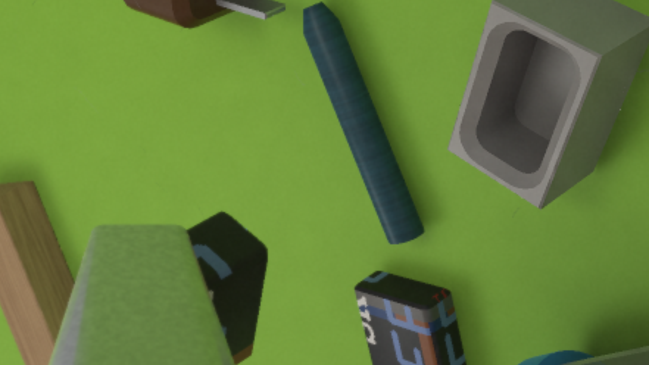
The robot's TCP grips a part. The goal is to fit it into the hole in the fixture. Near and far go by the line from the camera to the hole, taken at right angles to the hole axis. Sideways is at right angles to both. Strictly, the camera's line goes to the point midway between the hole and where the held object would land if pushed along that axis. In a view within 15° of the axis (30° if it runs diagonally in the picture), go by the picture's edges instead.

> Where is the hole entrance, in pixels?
(515, 108)
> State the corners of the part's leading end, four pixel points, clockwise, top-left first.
(225, 211), (269, 247), (251, 352), (212, 314)
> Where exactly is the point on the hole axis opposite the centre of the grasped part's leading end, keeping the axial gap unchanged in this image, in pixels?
(239, 278)
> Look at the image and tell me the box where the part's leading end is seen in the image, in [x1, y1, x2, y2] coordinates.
[212, 211, 269, 352]
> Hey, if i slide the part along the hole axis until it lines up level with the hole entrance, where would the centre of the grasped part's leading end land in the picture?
(514, 112)
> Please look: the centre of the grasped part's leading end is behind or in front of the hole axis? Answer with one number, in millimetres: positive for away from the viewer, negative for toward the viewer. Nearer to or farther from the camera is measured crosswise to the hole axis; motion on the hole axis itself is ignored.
+1
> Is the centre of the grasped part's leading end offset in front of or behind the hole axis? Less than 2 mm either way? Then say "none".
none
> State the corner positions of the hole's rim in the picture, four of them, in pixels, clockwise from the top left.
(502, 26), (574, 64), (528, 185), (465, 145)
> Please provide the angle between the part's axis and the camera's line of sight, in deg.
60
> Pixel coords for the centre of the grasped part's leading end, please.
(239, 283)
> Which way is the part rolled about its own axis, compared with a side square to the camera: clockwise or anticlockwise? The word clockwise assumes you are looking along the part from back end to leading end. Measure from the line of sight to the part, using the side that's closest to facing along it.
anticlockwise
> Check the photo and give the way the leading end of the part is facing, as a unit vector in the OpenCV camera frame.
[0.79, -0.35, 0.50]
